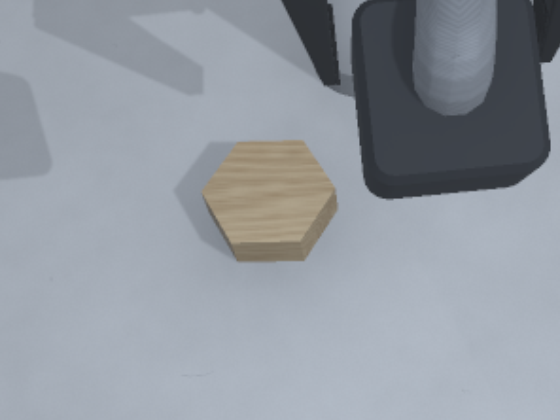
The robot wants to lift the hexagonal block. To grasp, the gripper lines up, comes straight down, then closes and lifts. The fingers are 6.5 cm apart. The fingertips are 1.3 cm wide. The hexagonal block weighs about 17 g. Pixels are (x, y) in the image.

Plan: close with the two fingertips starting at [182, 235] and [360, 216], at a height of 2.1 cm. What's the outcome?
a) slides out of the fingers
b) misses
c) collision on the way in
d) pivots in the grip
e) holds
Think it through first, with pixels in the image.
Way in: clear.
Between the pads: nothing. They close 0.5 cm short of it.
Answer: b
